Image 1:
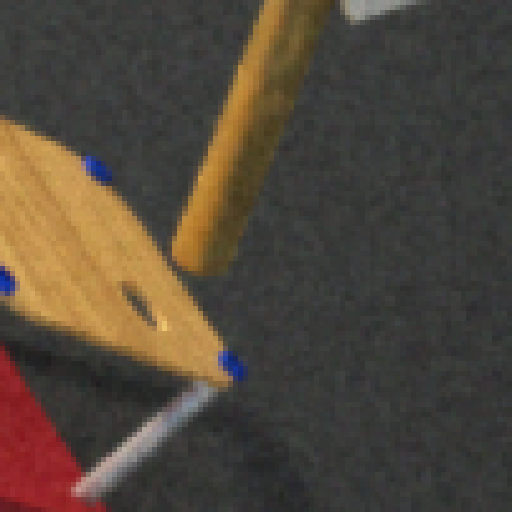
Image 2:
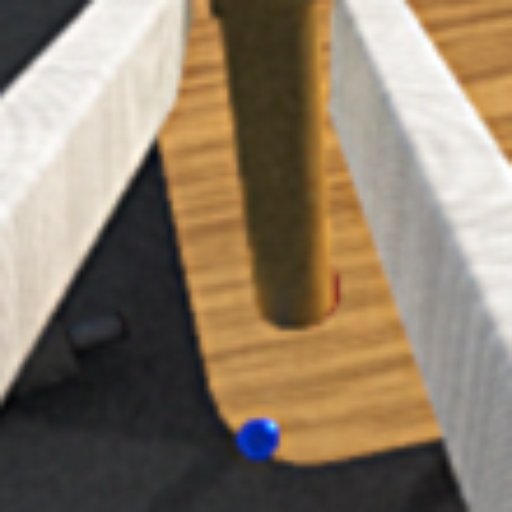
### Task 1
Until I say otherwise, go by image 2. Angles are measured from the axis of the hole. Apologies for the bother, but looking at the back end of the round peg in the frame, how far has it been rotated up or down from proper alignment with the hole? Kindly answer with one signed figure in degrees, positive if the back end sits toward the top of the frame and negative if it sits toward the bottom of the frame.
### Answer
+33°
